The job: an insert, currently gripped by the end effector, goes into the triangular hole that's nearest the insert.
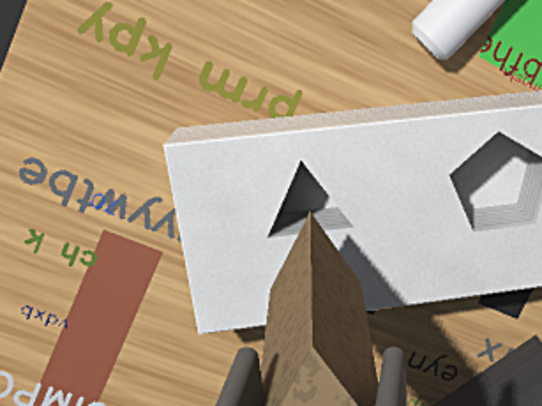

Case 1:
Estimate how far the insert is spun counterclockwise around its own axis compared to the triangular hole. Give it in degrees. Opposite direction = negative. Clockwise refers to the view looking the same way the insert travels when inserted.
-3
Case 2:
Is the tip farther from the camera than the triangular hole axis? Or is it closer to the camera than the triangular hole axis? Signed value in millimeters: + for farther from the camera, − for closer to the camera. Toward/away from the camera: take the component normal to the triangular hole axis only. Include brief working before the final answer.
Tip at [314, 261], triangular hole at [307, 208]
Gap along the axis ≈ 21.6 mm
Pushed straight in, it lands at [313, 233]
Its miss has a component of 25.1 px farther from the camera
Scale that way ≈ 3.74 px/mm
Offset = 25.1 / 3.74 = 6.7 mm
=> +6.7
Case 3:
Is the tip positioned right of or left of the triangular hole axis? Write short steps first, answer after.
Tip at [314, 261], triangular hole at [307, 208]
Gap along the axis ≈ 21.6 mm
Pushed straight in, it lands at [313, 233]
Its miss has a component of 5.2 px right
Scale that way ≈ 3.97 px/mm
Offset = 5.2 / 3.97 = 1.3 mm
=> right
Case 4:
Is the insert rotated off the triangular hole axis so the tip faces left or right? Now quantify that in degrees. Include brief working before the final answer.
Tip at [314, 261]
50 mm back along its center line: [316, 354]
If it were straight, that would be at [316, 353]
The difference has a component of 0.2 px left
At about 5.75 px/mm, that's 0.2 / 5.75 = 0.0 mm
Its rear end leans asin(0.0 / 50) = 0° that way
=> 0°
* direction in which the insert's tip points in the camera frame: [-0.18, -0.28, 0.94]
